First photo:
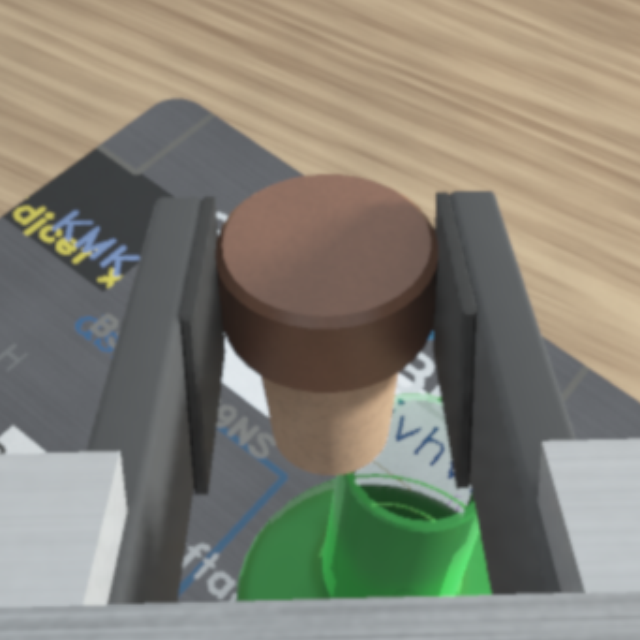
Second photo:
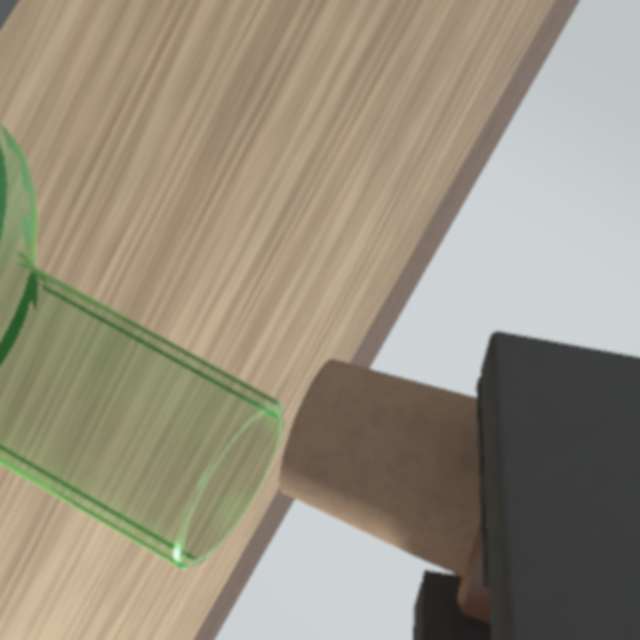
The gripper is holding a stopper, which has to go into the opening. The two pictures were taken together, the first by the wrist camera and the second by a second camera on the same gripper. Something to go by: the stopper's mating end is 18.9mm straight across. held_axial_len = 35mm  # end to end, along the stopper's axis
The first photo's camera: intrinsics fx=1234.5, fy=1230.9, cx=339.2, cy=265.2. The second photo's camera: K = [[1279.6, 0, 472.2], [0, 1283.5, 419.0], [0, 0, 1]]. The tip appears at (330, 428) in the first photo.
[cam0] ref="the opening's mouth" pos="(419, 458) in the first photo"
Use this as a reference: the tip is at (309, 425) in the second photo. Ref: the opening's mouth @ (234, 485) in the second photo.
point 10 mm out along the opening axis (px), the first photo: (429, 421)
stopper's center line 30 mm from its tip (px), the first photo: (327, 273)
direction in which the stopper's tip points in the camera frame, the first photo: [0.01, 0.72, 0.70]
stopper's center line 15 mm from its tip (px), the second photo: (434, 472)
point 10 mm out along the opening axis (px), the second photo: (306, 526)
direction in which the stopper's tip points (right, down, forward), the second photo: [-0.93, -0.34, 0.10]
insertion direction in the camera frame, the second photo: [-0.87, -0.47, 0.14]
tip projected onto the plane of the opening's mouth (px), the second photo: (259, 398)
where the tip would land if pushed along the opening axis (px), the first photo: (327, 452)
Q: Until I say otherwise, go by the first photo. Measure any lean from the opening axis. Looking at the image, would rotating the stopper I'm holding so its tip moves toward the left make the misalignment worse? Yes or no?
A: No
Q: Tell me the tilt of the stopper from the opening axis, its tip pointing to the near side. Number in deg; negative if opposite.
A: 5.7
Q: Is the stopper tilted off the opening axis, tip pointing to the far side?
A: no
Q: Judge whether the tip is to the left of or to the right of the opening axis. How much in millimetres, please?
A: left, 13.0 mm
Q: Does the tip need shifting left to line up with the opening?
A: no
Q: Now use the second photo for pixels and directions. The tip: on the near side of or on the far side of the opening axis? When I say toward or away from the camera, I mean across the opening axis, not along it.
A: near side
